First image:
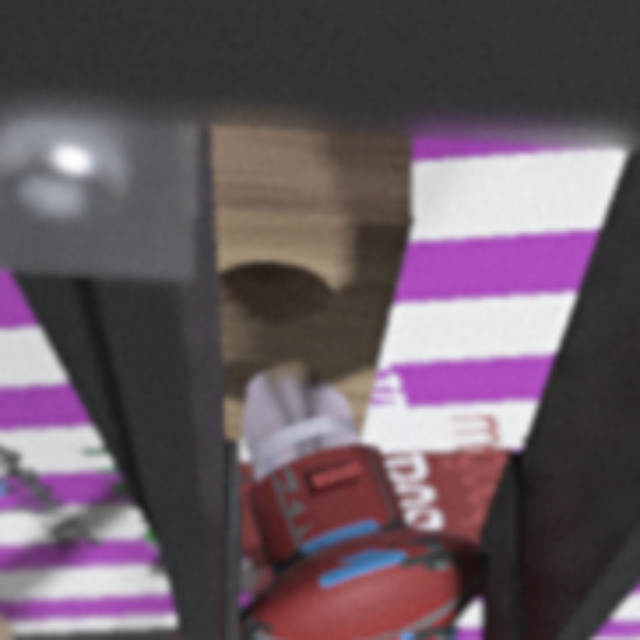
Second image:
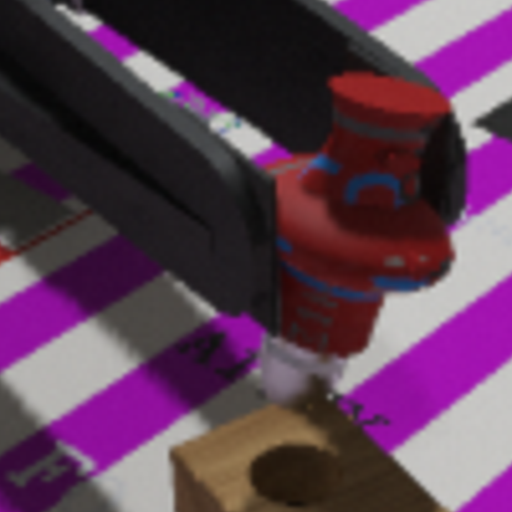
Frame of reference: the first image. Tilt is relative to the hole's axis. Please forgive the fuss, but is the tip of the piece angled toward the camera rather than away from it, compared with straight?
Yes

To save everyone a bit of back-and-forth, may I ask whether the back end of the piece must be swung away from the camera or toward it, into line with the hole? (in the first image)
Toward

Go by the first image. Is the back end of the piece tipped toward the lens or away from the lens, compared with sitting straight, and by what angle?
Away from the lens, 3°

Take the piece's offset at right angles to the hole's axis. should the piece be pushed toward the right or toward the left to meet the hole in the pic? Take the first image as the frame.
toward the left

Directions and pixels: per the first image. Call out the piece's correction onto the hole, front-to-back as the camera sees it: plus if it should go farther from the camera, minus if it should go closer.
+2.5 mm

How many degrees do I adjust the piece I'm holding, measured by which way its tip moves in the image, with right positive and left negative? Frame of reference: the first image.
20°

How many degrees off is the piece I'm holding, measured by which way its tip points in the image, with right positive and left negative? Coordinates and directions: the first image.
-20°

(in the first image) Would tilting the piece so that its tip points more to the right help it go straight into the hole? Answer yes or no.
yes
